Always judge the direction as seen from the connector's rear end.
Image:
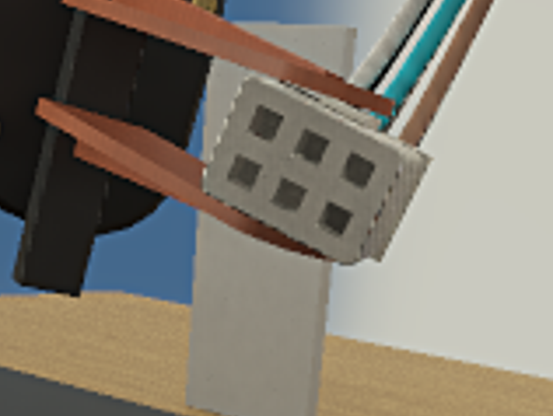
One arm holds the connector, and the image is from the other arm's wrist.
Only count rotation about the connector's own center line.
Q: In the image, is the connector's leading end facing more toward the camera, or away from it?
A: Toward

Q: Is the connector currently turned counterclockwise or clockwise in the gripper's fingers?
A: Counterclockwise
